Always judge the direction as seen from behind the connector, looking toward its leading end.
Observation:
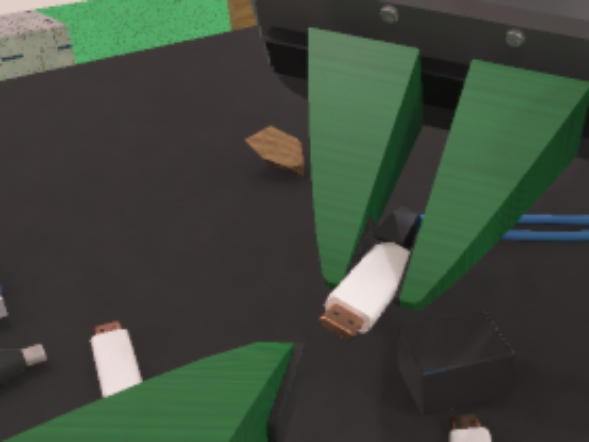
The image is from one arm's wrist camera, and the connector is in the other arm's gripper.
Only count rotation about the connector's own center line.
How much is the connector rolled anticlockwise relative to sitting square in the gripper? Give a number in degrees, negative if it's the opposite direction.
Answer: 17.1
